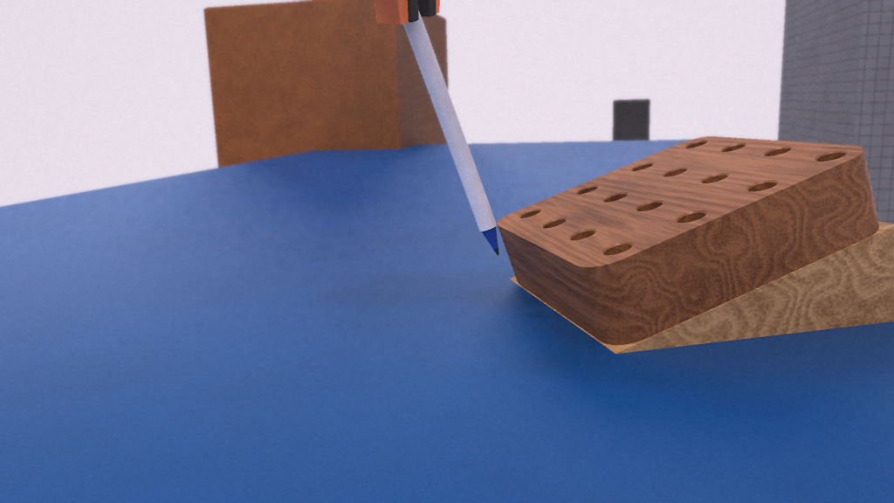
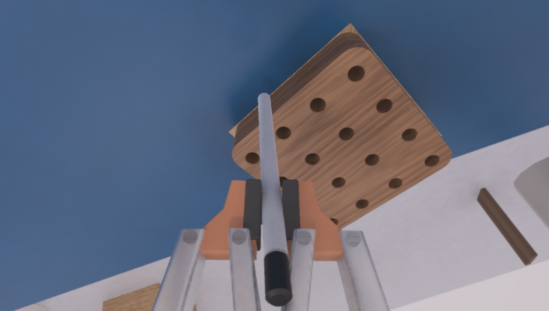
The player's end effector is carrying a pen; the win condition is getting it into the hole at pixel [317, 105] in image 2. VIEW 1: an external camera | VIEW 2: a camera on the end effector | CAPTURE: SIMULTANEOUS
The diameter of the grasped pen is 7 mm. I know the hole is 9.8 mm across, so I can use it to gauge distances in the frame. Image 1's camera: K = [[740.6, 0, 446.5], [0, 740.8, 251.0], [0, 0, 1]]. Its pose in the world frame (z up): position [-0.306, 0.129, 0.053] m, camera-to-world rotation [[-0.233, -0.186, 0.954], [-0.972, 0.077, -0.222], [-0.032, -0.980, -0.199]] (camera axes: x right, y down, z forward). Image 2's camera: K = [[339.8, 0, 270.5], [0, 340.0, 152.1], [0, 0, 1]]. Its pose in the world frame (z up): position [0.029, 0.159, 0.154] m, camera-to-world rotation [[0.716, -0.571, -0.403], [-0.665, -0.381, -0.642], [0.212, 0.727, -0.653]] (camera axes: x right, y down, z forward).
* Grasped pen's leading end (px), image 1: (498, 255)
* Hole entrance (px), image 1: (554, 223)
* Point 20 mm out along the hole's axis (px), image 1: (539, 178)
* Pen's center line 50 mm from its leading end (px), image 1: (453, 133)
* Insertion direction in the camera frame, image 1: [0.34, 0.91, 0.26]
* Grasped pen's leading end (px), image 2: (263, 91)
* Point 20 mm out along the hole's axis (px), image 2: (321, 121)
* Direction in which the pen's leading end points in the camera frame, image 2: [-0.05, -0.53, 0.85]
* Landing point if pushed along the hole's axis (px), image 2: (263, 89)
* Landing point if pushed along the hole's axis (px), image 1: (499, 259)
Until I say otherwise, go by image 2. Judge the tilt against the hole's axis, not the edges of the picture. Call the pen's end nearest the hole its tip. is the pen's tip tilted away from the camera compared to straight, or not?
yes
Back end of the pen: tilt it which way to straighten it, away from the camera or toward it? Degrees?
Away from the camera, 2.3°
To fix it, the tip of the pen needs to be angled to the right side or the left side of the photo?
It needs to be angled to the right side.
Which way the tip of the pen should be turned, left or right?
It should be turned to the right.
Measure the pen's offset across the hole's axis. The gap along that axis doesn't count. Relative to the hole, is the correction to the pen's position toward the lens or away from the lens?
Away from the lens
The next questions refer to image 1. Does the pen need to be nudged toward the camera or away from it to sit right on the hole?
Away from it
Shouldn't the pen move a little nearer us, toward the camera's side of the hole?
No
